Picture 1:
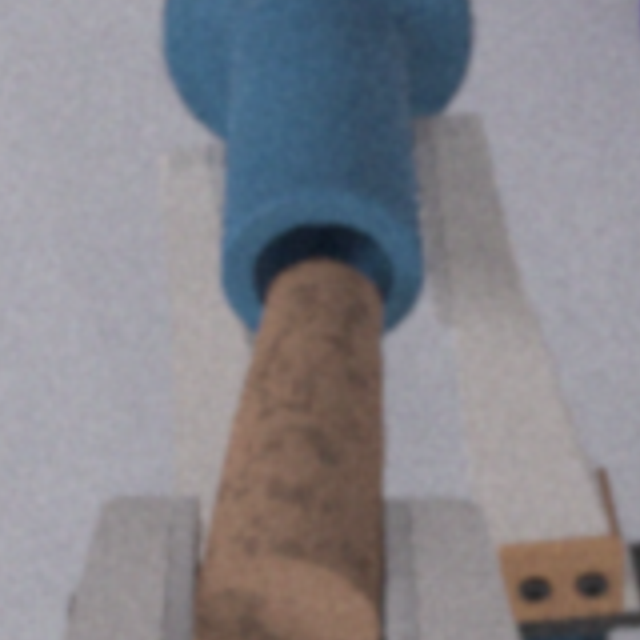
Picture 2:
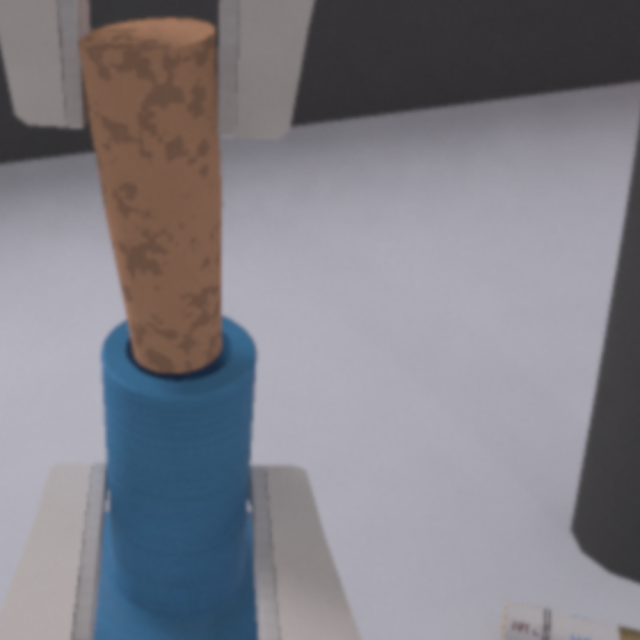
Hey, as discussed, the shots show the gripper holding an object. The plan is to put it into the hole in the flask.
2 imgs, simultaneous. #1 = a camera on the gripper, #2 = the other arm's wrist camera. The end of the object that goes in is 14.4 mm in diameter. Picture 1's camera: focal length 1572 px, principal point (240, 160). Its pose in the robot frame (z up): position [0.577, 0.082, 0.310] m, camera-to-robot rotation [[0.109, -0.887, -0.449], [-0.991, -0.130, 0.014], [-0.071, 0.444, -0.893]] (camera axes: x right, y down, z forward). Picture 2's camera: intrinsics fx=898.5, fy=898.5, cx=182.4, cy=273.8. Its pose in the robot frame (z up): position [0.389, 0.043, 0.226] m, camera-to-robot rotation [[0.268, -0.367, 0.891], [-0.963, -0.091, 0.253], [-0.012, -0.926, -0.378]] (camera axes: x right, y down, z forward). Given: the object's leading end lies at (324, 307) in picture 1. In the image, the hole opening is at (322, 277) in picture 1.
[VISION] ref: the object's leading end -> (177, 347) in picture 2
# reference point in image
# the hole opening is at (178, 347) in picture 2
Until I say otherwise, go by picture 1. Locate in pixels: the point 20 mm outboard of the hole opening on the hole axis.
(325, 415)
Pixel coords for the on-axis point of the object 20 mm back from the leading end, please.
(307, 441)
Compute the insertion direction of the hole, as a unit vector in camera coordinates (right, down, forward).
[0.03, -0.58, 0.82]
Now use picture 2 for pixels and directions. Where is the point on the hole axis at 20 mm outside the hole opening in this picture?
(179, 217)
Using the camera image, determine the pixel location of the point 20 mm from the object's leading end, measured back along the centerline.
(164, 210)
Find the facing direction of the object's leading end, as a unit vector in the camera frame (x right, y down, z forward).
[0.08, 0.88, 0.47]
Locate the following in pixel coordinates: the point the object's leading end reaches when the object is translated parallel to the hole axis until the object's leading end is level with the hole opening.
(177, 358)
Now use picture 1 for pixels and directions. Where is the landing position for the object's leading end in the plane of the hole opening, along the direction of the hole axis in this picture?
(324, 296)
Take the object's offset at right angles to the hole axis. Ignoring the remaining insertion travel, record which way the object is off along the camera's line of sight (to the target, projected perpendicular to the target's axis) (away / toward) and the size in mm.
Away, 2.5 mm
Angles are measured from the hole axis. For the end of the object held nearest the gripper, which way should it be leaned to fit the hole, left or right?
right
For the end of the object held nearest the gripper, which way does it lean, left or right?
left
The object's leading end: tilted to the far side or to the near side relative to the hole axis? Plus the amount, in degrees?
Far side, 2.6 degrees
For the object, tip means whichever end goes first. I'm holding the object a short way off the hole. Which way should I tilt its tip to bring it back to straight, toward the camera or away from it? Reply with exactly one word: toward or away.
toward
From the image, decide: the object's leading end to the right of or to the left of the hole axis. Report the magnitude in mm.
Right, 0.2 mm
